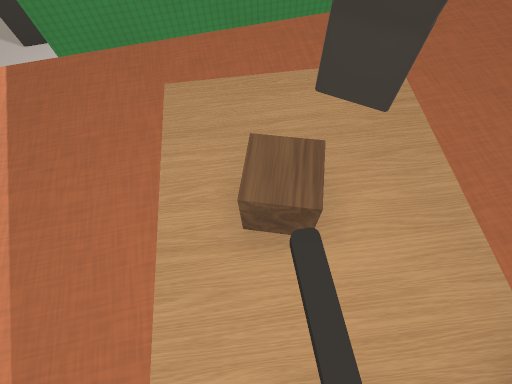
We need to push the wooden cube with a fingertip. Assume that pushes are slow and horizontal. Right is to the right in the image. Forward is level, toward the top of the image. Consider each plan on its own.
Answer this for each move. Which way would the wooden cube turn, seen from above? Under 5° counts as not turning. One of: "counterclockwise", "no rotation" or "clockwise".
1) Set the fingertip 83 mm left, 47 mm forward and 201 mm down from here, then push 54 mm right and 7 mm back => counterclockwise
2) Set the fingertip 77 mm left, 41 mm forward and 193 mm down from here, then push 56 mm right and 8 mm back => counterclockwise
